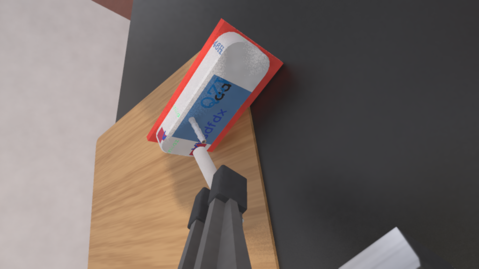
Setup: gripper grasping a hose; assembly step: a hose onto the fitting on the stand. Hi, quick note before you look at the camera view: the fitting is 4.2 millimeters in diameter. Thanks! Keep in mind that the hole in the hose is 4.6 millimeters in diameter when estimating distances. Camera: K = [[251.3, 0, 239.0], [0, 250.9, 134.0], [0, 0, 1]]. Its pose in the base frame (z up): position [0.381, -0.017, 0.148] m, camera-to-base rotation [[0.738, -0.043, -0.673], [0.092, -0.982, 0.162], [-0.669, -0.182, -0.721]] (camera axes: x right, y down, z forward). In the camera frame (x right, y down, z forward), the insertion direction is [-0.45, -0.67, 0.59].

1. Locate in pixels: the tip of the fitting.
(203, 141)

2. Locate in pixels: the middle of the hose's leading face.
(199, 151)

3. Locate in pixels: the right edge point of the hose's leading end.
(205, 147)

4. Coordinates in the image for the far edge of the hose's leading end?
(201, 154)

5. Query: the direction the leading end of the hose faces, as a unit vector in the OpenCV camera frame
[-0.45, -0.67, 0.59]

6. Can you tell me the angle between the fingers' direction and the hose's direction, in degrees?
36 degrees

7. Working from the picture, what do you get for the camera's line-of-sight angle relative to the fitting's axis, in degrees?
51 degrees

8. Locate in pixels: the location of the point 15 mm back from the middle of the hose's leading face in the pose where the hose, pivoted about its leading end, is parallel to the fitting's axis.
(208, 170)

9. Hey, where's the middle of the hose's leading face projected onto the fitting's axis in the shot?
(207, 149)

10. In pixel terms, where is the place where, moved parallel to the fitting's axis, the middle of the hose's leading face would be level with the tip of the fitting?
(195, 143)

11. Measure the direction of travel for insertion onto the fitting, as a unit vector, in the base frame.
[-0.70, 0.71, 0.00]

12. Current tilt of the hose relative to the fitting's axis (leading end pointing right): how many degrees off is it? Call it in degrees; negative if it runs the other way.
0

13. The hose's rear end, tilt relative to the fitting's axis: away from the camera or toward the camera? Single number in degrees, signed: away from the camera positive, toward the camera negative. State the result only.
0

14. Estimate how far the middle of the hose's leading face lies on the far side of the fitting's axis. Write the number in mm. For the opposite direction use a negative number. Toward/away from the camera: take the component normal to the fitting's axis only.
-2.3

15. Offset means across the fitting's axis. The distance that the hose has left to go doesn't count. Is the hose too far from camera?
No

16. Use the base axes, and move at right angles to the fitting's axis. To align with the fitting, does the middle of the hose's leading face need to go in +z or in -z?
-z

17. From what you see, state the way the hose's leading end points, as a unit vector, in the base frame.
[-0.70, 0.71, 0.00]

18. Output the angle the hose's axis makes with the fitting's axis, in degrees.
0 degrees
